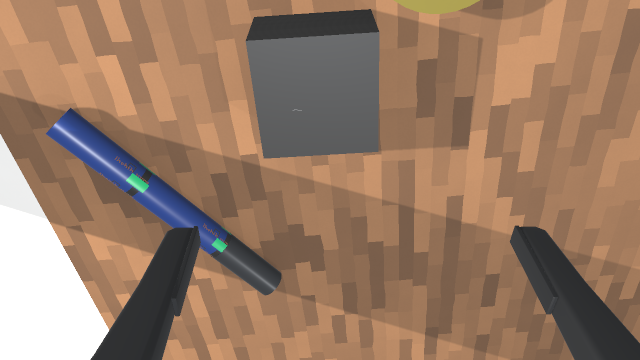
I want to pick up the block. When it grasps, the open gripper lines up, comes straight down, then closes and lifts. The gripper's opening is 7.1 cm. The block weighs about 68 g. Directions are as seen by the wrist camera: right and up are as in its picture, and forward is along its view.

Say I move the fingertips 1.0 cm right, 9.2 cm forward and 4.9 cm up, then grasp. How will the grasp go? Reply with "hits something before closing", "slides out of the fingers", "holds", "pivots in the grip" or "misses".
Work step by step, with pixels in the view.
Open fingertips: (279, 91) and (447, 91)
Their height above the table: 1.6 cm
Way in: a finger hits the block at (276, 111).
Answer: hits something before closing
